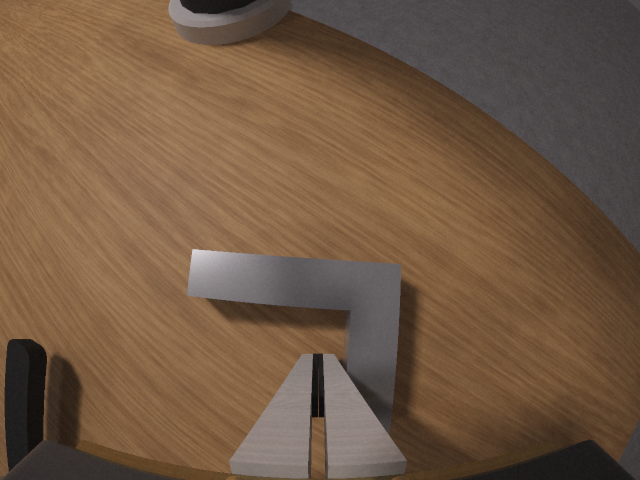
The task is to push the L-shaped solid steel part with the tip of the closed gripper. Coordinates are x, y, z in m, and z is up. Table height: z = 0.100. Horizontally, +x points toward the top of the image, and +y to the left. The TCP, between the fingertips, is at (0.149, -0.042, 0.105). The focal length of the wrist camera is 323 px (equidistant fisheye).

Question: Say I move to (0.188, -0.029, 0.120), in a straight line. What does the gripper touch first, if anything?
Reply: The L-shaped solid steel part

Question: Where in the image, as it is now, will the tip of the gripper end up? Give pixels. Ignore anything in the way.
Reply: (284, 272)

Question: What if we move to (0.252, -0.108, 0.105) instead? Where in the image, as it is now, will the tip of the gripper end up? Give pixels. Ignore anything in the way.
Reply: (442, 152)

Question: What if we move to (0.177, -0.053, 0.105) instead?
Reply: (343, 301)

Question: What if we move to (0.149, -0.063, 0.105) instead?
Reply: (365, 362)
